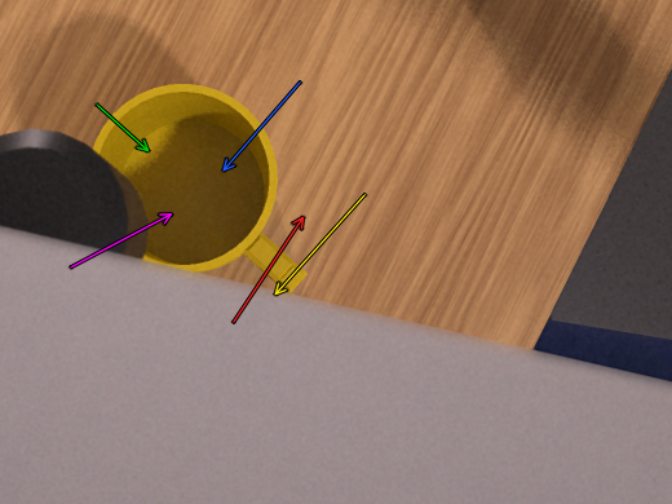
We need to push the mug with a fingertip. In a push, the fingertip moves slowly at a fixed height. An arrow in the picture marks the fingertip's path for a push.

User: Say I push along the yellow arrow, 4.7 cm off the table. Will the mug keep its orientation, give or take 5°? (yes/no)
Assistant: no
